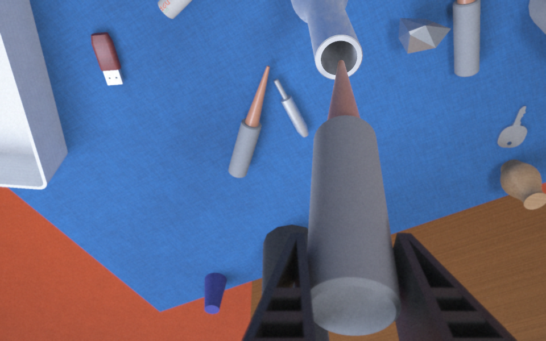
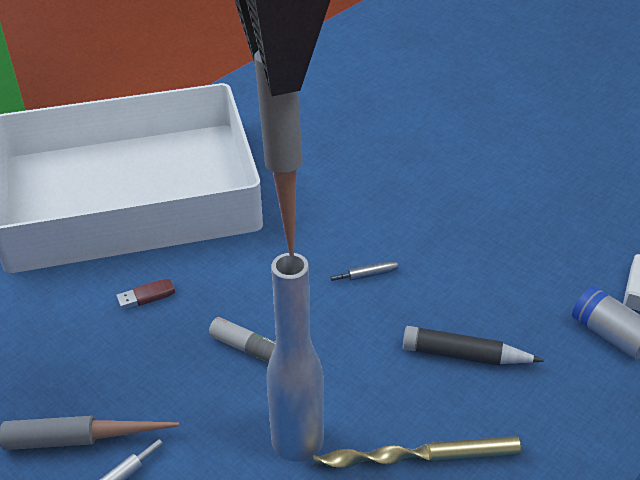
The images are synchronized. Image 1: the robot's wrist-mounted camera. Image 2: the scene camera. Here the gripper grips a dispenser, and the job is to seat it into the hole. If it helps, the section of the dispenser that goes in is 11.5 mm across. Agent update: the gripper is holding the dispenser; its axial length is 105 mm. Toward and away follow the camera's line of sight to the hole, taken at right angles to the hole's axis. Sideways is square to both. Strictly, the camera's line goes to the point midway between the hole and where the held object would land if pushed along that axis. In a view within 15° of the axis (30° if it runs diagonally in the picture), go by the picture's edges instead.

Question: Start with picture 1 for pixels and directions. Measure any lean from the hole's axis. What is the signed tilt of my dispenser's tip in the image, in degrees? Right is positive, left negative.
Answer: 6°

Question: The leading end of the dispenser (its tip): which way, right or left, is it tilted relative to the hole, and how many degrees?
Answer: Right, 6°

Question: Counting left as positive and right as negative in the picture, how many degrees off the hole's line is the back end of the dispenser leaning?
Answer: 6°

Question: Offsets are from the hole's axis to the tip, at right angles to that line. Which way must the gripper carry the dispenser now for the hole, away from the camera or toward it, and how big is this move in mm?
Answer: Away from the camera, 1.0 mm.

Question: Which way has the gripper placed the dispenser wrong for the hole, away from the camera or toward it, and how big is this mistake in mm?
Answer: Toward the camera, 1.0 mm.

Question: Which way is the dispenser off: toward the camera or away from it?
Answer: Toward the camera, 1.0 mm.
